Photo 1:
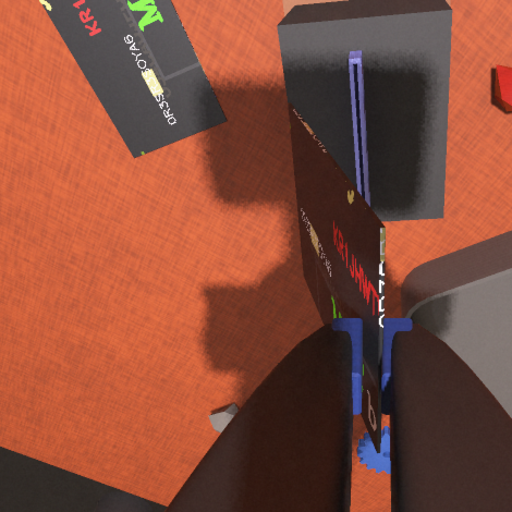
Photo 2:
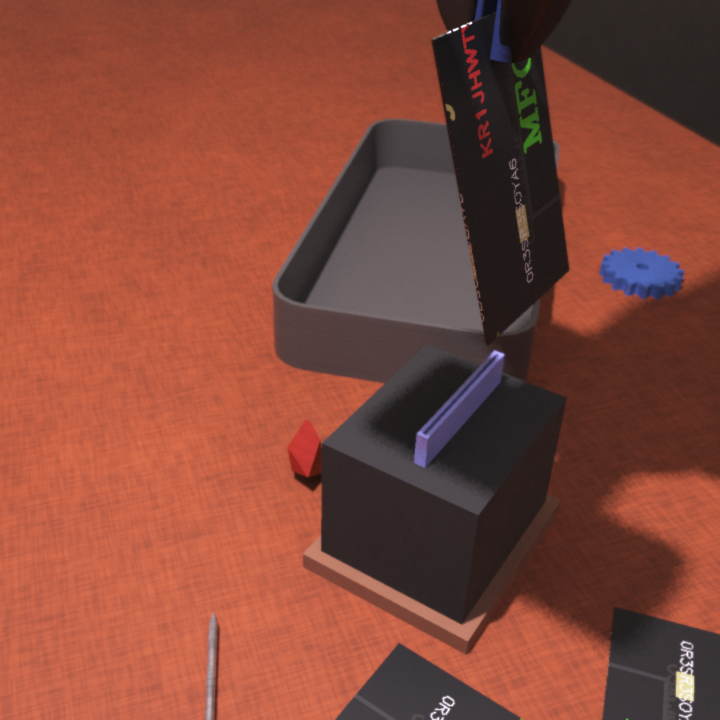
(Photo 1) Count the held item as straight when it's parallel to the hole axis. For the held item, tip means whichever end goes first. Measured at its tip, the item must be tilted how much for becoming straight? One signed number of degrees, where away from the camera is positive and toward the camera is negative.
-5°

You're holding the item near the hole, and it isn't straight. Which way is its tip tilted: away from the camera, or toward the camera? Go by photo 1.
away

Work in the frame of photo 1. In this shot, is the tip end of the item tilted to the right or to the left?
It's tilted to the left.

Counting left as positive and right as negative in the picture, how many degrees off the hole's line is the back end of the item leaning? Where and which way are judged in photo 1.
-17°

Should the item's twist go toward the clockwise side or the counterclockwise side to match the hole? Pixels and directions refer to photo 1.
counterclockwise

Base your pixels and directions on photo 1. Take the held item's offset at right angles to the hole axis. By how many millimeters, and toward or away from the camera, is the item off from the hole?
6 mm away from the camera.

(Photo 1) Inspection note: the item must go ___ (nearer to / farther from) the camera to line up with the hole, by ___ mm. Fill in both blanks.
Nearer to, 6 mm

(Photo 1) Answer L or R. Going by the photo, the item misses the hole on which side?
L

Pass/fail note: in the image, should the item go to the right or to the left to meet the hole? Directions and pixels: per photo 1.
To the right

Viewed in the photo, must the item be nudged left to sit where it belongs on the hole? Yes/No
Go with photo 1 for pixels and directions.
No
